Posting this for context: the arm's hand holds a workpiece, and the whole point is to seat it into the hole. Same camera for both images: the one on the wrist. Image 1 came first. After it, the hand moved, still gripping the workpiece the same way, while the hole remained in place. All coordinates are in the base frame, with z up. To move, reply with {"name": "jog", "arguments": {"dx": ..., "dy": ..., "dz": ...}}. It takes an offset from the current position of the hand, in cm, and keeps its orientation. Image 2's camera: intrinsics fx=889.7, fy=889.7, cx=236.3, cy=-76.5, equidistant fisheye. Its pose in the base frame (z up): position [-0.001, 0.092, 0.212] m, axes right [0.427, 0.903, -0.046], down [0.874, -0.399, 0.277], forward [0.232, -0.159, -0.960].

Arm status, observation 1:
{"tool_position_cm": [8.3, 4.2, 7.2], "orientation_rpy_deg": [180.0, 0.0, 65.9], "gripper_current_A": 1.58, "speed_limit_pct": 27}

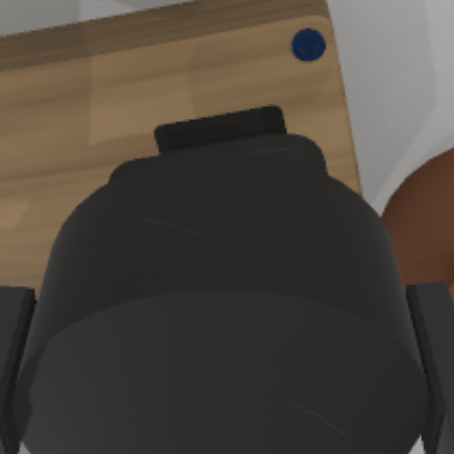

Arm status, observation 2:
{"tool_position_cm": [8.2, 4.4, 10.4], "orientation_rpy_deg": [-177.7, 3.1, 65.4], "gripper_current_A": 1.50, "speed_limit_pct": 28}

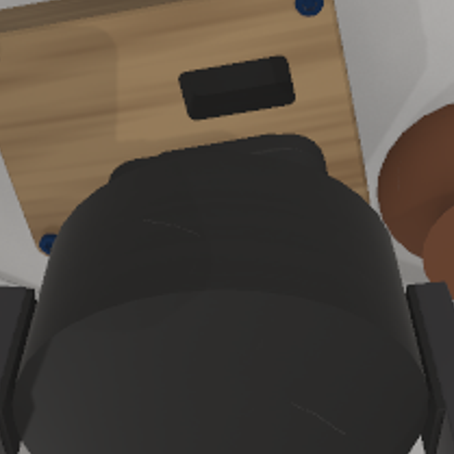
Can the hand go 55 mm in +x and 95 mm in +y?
{"name": "jog", "arguments": {"dx": 5.5, "dy": 9.5, "dz": 0.0}}
